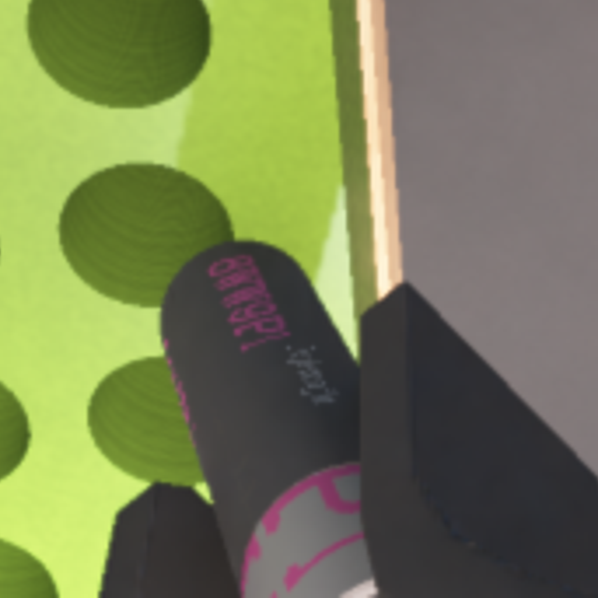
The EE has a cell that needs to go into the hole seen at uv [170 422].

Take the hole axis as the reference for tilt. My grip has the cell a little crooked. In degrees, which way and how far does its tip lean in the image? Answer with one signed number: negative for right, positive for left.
12°

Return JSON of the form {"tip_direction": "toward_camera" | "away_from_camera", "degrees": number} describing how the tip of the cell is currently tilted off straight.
{"tip_direction": "away_from_camera", "degrees": 21}

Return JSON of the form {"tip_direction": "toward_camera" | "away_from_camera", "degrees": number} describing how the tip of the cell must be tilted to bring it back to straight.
{"tip_direction": "toward_camera", "degrees": 21}

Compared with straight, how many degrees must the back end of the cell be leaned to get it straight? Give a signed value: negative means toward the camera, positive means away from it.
+21°

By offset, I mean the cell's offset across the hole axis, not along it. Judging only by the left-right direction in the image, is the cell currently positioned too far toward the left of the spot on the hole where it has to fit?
No

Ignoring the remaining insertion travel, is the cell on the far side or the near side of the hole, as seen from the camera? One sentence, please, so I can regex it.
It is on the near side.
